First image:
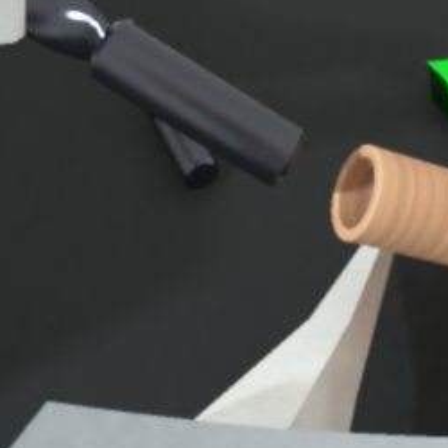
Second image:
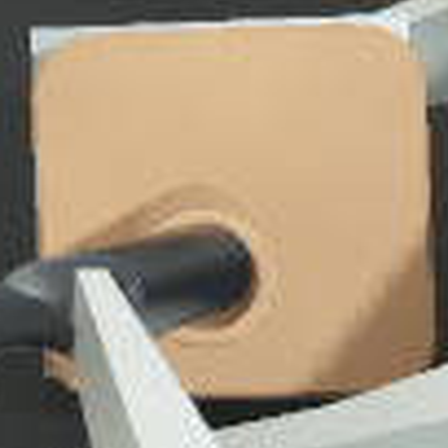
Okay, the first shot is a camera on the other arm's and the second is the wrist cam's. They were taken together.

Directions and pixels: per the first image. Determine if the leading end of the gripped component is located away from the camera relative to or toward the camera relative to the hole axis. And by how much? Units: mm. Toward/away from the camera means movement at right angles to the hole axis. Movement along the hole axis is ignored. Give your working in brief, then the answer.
Leading end at [291, 161], hole at [354, 192]
Gap along the axis ≈ 13.1 mm
Pushed straight in, it lands at [363, 181]
Its miss has a component of 6.2 px toward the camera
Scale that way ≈ 2.7 px/mm
Offset = 6.2 / 2.7 = 2.3 mm
=> Toward, 2.3 mm
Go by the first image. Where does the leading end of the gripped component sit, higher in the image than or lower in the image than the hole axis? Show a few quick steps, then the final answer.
Leading end at [291, 161], hole at [354, 192]
Gap along the axis ≈ 13.1 mm
Pushed straight in, it lands at [363, 181]
Its miss has a component of 12.7 px up in the image
Scale that way ≈ 6.12 px/mm
Offset = 12.7 / 6.12 = 2.1 mm
=> Higher
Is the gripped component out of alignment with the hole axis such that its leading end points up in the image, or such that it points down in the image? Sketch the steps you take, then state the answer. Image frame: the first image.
Leading end at [291, 161]
30 mm back along its center line: [127, 60]
If it were straight, that would be at [107, 106]
The difference has a component of 51.7 px up in the image
At about 6.78 px/mm, that's 51.7 / 6.78 = 7.6 mm
Its back end leans asin(7.6 / 30) = 15° that way, so its leading end points down in the image
=> Down
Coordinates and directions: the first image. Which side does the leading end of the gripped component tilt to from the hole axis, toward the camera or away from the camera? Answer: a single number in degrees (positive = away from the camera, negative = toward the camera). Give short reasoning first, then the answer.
If it were straight, the gripped component would be seen about 69° from end-on
It's seen about 84° from end-on
Its back end leans 84 - 69 = 15° away from the camera, so its leading end points toward the camera
=> -15
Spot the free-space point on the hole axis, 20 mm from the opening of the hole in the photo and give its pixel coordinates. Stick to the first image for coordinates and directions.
[242, 161]
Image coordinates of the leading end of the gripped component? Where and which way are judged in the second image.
[210, 267]
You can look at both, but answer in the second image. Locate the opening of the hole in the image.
[204, 279]
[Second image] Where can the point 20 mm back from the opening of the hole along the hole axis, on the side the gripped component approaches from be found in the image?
[210, 303]
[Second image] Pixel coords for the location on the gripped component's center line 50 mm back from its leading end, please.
[23, 321]
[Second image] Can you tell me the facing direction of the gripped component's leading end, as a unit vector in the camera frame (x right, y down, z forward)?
[0.52, 0.00, 0.85]
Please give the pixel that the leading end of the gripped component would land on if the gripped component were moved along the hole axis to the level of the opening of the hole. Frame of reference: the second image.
[206, 253]
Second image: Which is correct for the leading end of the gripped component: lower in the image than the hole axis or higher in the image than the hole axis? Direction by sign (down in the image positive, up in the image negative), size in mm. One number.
-3.1
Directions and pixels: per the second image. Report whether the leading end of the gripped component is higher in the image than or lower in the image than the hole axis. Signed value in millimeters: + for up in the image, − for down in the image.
3.1
